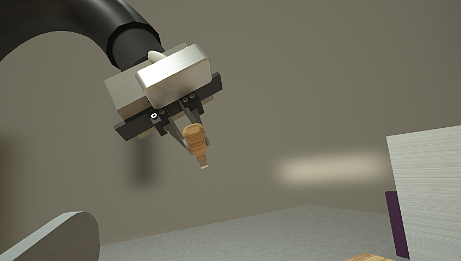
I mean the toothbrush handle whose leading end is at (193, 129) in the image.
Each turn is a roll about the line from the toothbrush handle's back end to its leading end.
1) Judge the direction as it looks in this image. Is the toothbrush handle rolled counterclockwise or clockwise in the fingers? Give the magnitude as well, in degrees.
clockwise, 13 deg
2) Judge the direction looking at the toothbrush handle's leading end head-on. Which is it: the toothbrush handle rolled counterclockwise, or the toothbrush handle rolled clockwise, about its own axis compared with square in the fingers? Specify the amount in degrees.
clockwise, 13 deg
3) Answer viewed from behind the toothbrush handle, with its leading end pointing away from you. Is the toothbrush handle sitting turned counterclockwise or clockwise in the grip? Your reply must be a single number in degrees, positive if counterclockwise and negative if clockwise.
13
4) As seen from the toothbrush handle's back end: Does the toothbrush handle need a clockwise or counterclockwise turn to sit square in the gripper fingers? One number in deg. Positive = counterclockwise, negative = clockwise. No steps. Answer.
-13
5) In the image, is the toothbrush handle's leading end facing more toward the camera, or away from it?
toward
